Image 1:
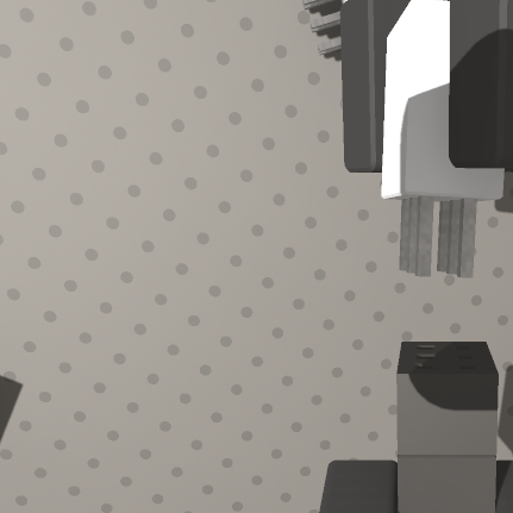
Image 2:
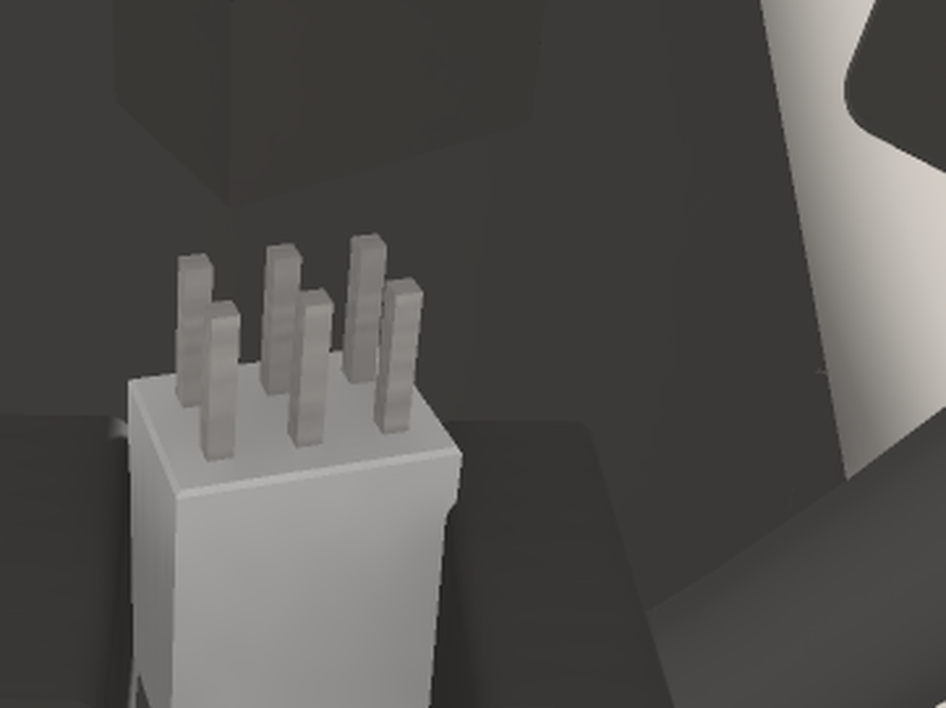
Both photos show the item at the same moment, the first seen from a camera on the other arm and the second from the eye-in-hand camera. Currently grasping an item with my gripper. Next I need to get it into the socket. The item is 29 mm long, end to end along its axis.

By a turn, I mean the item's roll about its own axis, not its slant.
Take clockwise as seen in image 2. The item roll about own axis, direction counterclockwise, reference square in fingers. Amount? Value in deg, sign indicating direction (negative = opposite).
+17

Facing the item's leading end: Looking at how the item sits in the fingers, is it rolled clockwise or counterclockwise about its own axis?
Counterclockwise

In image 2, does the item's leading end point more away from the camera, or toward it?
Toward

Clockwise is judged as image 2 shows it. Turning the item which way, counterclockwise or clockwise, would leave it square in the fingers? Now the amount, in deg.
17 deg clockwise

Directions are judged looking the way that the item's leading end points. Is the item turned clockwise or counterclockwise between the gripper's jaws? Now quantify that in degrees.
17 deg clockwise
